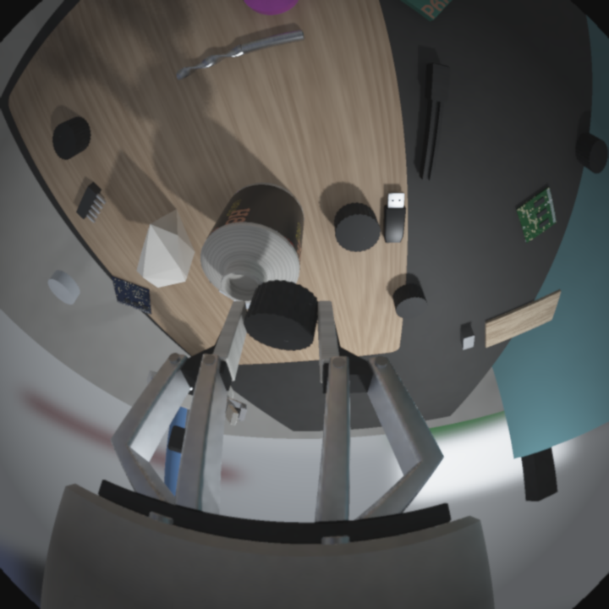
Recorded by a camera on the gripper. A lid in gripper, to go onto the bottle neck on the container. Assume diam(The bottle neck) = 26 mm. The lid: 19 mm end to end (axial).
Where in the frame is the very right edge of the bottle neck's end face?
(263, 293)

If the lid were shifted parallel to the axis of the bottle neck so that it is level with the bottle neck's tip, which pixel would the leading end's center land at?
(288, 283)

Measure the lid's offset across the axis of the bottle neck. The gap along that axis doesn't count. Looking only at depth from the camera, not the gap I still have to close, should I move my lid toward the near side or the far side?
Toward the far side.

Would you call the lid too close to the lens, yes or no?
Yes

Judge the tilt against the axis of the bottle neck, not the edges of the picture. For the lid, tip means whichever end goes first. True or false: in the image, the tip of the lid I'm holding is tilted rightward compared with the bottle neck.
True

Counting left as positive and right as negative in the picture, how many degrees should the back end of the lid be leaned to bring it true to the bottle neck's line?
-6°

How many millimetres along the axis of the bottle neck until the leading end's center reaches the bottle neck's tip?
13.2 mm

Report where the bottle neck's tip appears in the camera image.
(242, 288)

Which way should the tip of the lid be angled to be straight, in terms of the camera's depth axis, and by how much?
Away from the camera, 6°

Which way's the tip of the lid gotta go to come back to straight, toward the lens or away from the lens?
Away

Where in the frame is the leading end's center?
(286, 302)
